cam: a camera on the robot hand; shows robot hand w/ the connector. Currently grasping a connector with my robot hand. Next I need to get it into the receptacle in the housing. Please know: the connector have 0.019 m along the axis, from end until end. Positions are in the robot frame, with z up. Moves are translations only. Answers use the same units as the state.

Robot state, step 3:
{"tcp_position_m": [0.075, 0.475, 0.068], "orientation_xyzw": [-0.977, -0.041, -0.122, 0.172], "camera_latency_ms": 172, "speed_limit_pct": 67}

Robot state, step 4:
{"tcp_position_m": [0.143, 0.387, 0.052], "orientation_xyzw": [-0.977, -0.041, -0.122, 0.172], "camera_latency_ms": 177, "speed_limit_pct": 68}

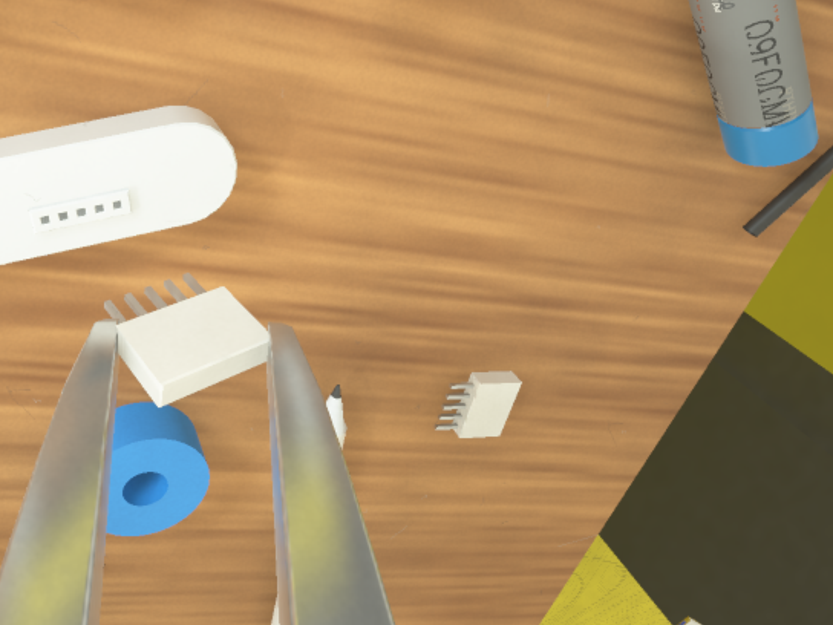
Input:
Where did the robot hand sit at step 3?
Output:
[0.075, 0.475, 0.068]
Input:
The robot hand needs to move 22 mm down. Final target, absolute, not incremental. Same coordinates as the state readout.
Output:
[0.143, 0.387, 0.030]
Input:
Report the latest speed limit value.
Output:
68%
